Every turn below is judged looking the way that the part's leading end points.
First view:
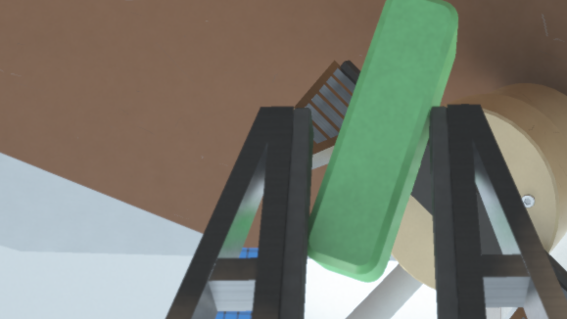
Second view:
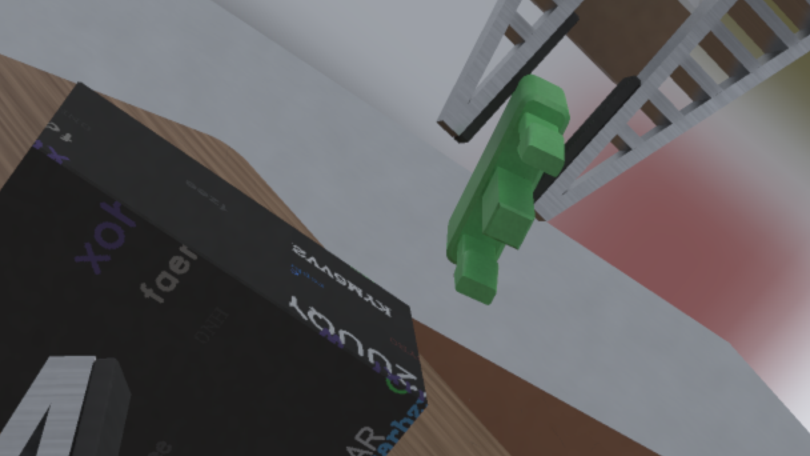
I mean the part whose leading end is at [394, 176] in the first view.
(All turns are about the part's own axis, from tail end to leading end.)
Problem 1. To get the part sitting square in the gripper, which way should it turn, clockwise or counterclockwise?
counterclockwise
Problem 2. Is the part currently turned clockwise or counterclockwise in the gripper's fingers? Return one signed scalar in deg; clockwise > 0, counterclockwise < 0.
19
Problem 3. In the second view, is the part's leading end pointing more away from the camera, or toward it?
toward
